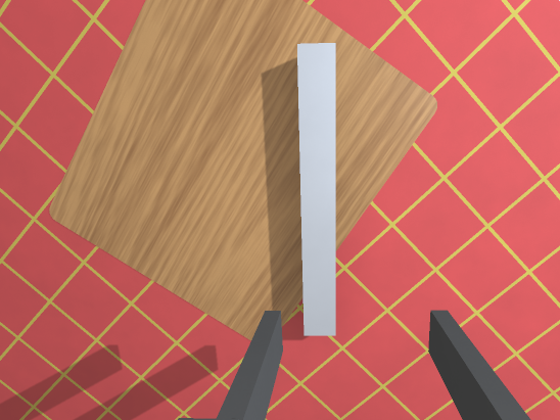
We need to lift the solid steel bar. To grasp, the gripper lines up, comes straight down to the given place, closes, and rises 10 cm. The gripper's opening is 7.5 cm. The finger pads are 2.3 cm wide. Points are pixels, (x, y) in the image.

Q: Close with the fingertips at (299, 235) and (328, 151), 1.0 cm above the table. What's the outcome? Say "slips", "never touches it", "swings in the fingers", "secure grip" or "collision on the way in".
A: collision on the way in
